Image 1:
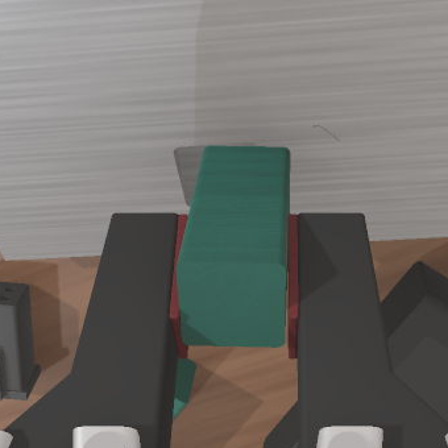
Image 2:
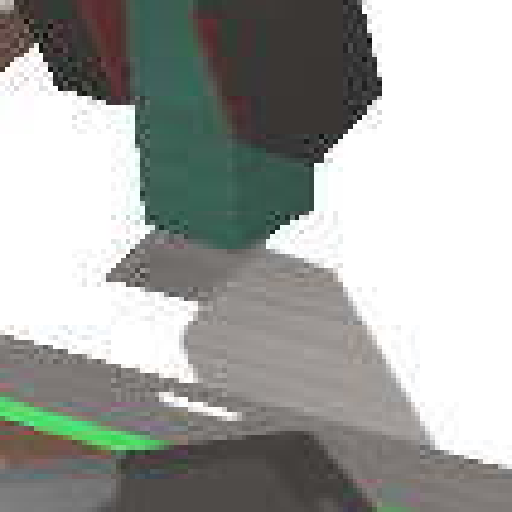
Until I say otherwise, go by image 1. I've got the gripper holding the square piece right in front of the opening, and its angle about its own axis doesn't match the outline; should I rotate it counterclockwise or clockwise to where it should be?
Rotate it 5° counterclockwise.
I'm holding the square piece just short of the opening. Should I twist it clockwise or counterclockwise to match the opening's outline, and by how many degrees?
Counterclockwise, 5 degrees.
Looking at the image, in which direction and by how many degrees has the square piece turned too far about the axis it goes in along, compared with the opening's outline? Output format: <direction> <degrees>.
clockwise 5
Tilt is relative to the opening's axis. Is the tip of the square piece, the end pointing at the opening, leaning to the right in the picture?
Yes
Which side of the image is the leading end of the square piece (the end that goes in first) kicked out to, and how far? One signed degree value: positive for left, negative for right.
-2°
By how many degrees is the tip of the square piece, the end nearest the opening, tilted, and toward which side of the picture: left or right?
2° to the right
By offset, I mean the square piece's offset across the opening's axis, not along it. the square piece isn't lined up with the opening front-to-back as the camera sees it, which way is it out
forward, toward the camera
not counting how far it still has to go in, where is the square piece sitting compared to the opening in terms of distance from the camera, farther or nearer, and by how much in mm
nearer, 3 mm
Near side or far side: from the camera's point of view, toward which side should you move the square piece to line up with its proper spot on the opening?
Far side
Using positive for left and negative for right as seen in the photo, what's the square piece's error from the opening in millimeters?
-4 mm
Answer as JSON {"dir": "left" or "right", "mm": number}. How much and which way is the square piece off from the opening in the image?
{"dir": "right", "mm": 4}
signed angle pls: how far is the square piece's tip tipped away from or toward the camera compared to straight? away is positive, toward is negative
+13°
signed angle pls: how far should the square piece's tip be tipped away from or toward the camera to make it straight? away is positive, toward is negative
-13°
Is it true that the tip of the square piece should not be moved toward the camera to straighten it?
No
